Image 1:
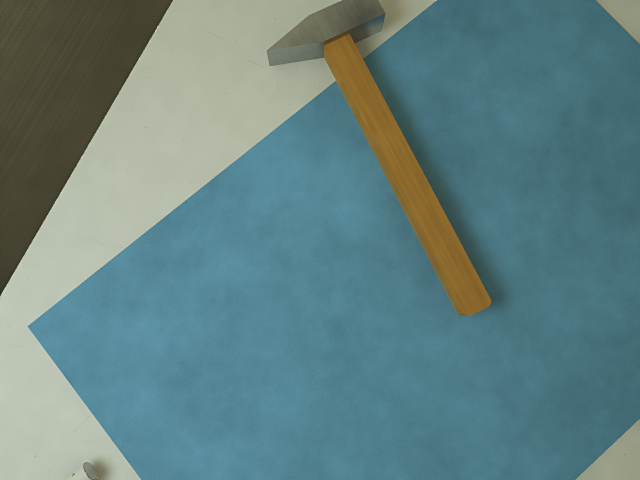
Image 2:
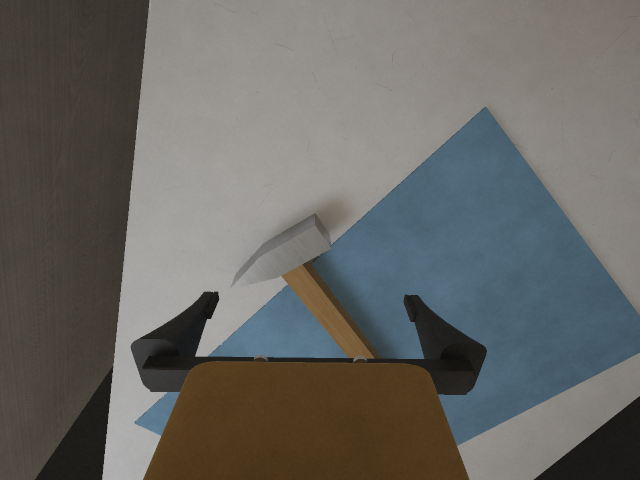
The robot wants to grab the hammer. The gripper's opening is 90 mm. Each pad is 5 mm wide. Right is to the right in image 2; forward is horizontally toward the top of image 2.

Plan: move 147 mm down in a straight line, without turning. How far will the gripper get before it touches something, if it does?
About 119 mm
